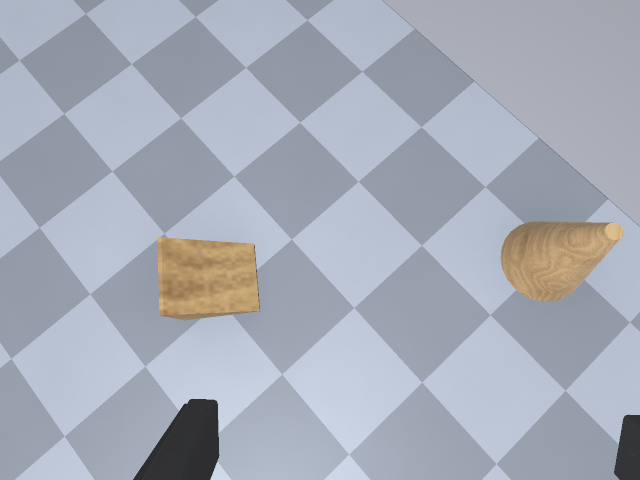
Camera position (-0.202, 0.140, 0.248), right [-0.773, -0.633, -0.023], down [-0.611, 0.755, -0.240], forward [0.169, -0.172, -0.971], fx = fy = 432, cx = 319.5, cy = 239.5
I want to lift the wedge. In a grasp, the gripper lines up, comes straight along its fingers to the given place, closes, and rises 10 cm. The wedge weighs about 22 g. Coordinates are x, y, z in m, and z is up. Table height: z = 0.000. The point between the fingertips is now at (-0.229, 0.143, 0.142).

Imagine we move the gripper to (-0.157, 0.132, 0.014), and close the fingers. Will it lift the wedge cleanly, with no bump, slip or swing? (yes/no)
no

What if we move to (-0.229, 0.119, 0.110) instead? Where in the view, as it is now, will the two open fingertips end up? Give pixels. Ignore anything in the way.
(297, 345) and (588, 354)

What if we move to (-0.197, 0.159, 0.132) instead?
(96, 389) and (445, 402)
